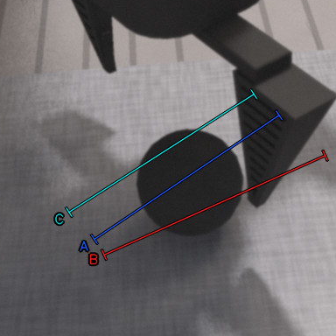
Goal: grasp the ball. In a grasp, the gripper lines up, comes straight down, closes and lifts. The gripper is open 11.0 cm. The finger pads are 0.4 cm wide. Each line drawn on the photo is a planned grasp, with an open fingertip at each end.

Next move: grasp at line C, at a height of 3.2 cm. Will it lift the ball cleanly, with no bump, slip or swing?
No
